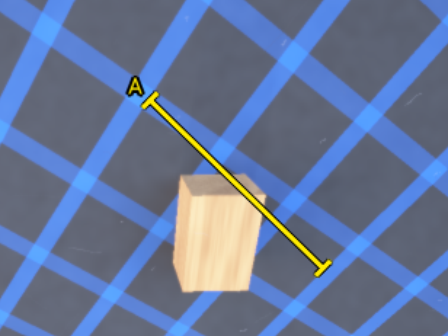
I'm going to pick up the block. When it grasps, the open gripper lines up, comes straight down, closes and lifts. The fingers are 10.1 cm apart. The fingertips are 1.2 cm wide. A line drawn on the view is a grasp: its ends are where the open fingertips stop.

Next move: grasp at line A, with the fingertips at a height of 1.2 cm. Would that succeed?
No
